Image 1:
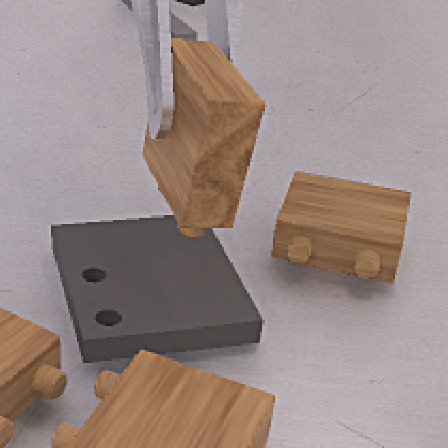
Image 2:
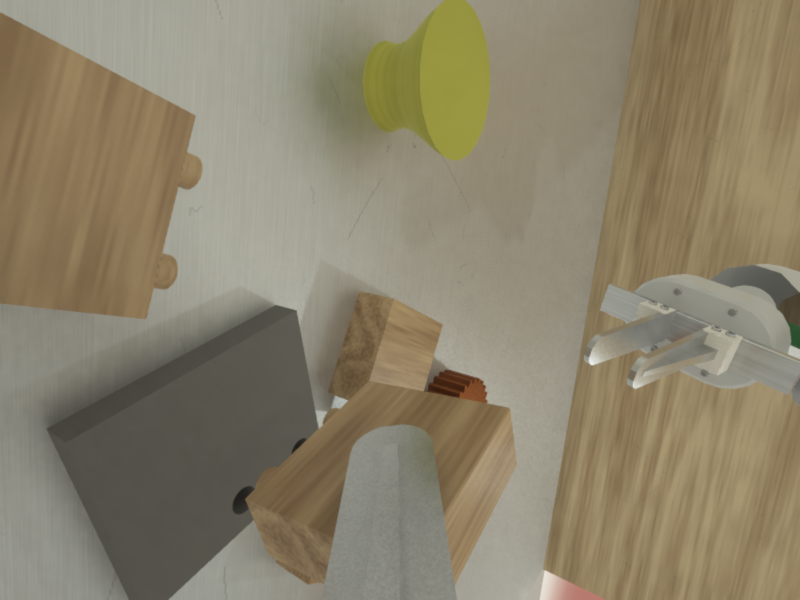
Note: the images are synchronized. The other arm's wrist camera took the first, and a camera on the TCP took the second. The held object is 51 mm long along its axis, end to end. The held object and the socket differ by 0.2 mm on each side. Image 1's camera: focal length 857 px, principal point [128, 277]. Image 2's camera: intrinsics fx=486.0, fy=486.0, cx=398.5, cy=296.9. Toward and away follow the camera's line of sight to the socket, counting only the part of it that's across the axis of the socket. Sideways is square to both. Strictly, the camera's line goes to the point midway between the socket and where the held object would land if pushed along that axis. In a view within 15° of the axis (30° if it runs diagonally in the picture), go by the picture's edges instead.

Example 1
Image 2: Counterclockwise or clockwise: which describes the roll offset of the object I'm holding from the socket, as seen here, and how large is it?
Counterclockwise, 2°.
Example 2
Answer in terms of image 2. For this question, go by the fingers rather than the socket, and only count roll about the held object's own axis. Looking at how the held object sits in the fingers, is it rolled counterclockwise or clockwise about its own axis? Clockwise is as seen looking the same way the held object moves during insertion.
Counterclockwise
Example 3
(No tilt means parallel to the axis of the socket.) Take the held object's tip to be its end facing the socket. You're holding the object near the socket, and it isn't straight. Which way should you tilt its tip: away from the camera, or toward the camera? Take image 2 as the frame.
toward
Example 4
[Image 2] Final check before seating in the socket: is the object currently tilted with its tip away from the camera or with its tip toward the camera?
It is tilted with its tip 5° away from the camera.
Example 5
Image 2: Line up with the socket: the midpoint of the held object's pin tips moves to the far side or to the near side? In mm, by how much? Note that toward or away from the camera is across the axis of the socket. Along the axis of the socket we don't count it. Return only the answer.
Far side, 27.9 mm
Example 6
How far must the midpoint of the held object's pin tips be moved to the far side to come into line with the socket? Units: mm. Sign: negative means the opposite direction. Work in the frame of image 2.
27.9
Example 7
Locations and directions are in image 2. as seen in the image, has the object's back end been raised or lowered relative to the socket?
it's been raised.
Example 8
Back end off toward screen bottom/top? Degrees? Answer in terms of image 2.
Toward screen top, 5°
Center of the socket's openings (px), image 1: [101, 295]
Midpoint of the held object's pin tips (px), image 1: [179, 210]
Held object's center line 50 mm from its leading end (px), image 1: [211, 71]
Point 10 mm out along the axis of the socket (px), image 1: [101, 271]
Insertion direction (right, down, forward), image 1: [-0.04, 0.82, 0.57]
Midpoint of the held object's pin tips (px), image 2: [301, 450]
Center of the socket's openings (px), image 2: [274, 473]
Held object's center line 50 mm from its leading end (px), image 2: [470, 505]
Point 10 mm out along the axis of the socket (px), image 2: [295, 485]
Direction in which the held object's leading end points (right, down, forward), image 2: [-0.83, -0.06, 0.56]
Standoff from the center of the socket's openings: 26.9 mm
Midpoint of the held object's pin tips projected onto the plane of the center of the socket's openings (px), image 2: [236, 420]
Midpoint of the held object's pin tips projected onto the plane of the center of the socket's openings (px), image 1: [174, 275]
